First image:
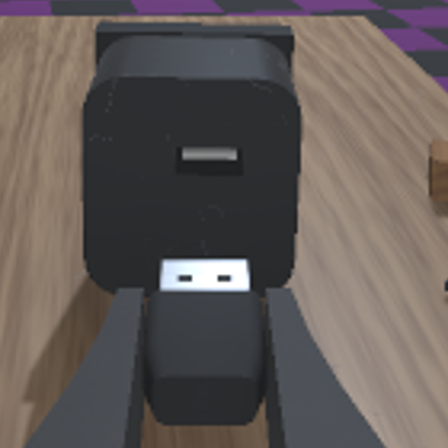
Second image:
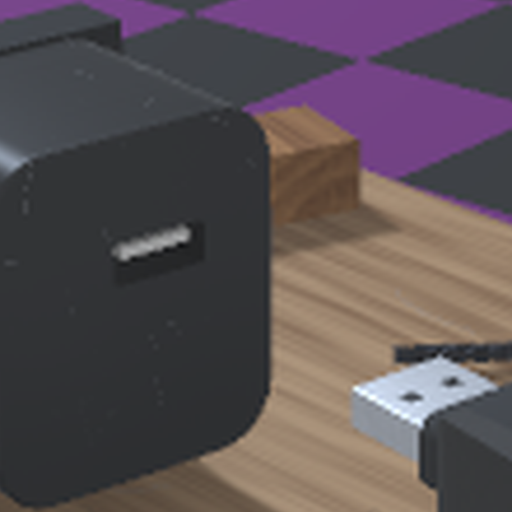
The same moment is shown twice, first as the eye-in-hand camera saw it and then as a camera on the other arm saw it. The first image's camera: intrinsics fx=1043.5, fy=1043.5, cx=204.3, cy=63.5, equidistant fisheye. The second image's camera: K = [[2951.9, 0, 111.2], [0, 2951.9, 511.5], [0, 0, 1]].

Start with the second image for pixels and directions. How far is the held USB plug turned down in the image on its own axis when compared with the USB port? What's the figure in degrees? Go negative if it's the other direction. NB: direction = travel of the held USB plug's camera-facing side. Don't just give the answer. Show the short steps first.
Across its leading end, its midline runs from [395, 371] to [395, 410]
Matched to the USB port, that would run from [396, 371] to [395, 410]
So it's rolled about 1° down in the image
So: 1

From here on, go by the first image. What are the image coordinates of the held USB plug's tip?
[204, 274]

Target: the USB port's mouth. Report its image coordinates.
[209, 161]

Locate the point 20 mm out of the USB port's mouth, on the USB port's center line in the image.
[210, 204]

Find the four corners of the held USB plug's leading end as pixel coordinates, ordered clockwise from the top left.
[161, 259], [248, 259], [247, 288], [162, 288]

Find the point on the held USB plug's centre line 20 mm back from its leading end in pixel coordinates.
[204, 346]

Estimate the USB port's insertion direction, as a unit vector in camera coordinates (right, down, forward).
[0.00, -0.26, 0.97]

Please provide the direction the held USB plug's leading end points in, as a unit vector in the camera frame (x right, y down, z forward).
[0.00, -0.26, 0.97]

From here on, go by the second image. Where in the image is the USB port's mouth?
[159, 253]

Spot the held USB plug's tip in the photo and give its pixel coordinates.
[395, 390]

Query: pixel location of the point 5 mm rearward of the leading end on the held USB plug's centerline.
[426, 407]

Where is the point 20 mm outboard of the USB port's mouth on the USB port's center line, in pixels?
[265, 309]

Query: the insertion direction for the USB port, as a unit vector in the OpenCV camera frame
[-0.56, -0.37, 0.74]

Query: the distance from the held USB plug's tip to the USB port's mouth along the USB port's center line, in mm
43.5

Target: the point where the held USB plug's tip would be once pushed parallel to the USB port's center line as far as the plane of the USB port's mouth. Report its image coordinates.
[153, 262]

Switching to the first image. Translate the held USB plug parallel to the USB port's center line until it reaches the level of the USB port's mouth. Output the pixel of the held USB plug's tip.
[204, 165]
